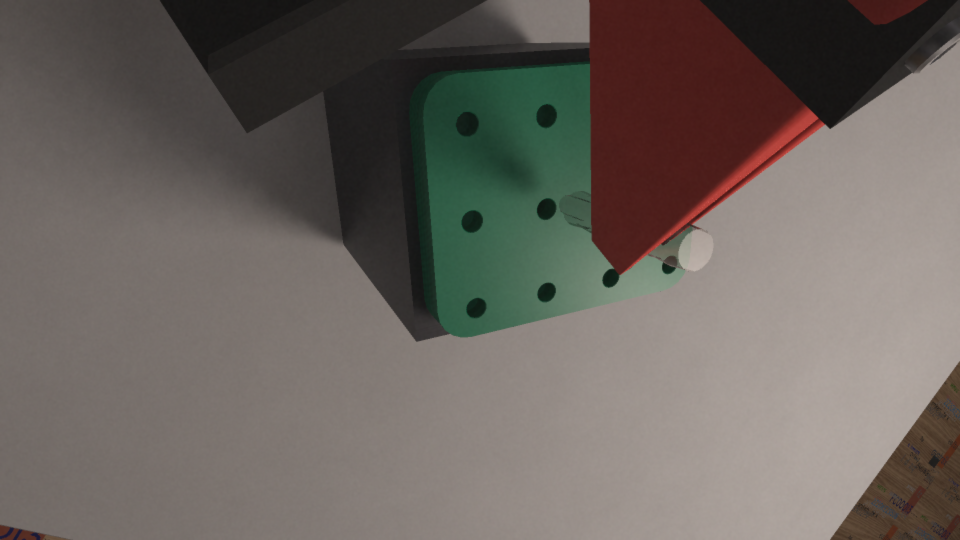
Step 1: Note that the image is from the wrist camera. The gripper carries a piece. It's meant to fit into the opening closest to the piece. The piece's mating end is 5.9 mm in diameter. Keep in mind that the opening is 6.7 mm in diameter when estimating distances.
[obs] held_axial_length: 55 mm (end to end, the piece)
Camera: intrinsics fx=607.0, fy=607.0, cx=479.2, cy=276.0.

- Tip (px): (567, 204)
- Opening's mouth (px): (546, 209)
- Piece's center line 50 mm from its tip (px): (679, 244)
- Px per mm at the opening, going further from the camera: 2.7
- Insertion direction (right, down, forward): [-0.40, -0.33, 0.86]
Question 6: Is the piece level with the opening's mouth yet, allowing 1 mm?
No
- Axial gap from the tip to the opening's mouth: 9.0 mm
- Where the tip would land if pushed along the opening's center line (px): (552, 198)
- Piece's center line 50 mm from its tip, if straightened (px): (682, 253)
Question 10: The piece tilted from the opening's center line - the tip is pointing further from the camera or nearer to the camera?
Further
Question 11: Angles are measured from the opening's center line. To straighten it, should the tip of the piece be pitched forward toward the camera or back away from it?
The tip should be pitched forward toward the camera.
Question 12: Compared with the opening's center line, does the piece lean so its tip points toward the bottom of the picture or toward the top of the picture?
Down
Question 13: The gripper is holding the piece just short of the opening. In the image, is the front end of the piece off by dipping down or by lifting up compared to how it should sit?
down
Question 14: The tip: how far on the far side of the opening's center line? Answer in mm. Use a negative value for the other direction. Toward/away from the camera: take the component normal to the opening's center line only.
0.1
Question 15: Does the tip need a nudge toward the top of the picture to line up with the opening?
No
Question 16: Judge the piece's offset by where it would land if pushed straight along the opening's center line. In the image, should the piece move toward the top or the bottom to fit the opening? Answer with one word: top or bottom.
bottom
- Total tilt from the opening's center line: 3 degrees
